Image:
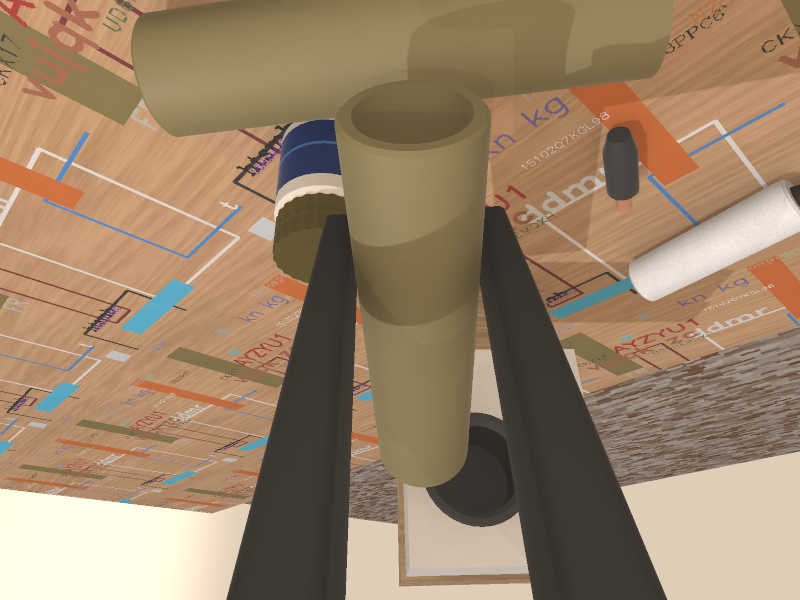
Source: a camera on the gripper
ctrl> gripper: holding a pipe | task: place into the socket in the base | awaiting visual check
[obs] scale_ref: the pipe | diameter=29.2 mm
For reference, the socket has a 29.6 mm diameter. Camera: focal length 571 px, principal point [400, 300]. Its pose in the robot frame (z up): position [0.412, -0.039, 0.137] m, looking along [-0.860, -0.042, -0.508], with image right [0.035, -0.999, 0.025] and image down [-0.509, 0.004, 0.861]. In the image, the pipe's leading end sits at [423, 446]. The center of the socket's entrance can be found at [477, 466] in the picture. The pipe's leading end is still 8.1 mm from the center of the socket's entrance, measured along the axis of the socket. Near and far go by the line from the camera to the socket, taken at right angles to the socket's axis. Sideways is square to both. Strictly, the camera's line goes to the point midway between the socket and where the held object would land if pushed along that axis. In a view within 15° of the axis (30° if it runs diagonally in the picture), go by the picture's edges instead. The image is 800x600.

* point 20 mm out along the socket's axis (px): [487, 449]
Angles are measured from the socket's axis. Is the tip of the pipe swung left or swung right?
It's swung right.
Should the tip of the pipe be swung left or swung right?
It should be swung left.
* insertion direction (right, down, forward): [-0.03, 0.51, 0.86]
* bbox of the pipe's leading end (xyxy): [380, 409, 467, 487]
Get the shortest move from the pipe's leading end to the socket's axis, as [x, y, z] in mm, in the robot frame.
[0.0, -19.0, 4.8]
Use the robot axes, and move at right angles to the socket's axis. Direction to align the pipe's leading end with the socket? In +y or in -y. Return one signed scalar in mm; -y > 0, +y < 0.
19
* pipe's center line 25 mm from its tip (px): [422, 402]
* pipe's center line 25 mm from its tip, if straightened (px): [429, 421]
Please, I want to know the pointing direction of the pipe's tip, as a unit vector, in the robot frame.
[-0.97, -0.07, 0.25]
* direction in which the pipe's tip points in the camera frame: [0.05, 0.70, 0.71]
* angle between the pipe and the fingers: 90.0 deg
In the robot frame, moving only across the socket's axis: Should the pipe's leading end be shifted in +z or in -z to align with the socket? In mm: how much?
+z, 5 mm
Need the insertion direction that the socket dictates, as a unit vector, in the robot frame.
[-1.00, 0.00, 0.00]
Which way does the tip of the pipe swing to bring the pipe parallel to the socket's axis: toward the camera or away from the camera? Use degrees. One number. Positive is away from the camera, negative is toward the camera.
11.1
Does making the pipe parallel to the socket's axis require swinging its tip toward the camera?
no
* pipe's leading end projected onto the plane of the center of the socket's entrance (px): [421, 453]
